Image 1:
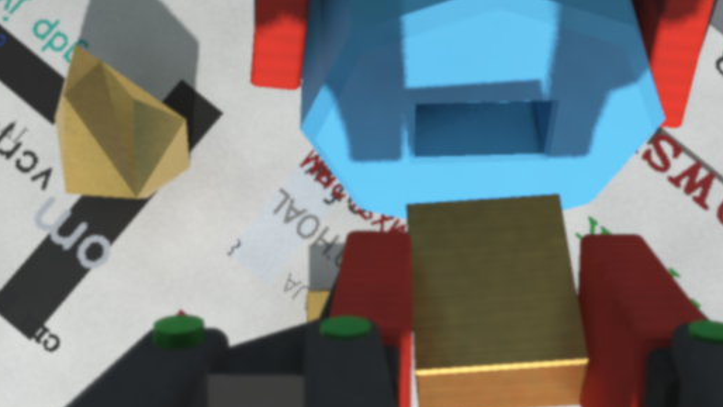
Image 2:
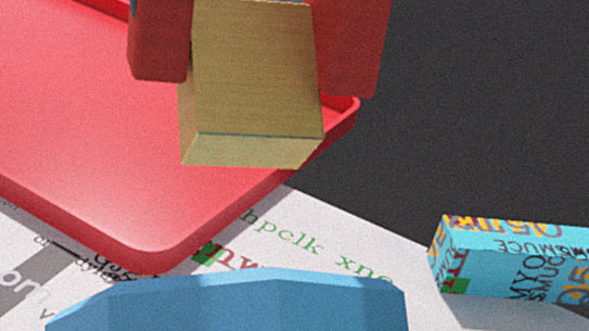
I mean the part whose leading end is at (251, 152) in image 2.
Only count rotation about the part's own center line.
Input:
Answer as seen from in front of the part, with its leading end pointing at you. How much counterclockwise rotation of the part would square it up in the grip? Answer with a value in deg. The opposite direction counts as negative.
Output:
4

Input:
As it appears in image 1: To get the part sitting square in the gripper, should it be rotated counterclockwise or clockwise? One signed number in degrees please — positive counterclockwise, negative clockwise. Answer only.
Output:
-4

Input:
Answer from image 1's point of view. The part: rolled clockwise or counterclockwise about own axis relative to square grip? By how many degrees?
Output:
Counterclockwise, 4°
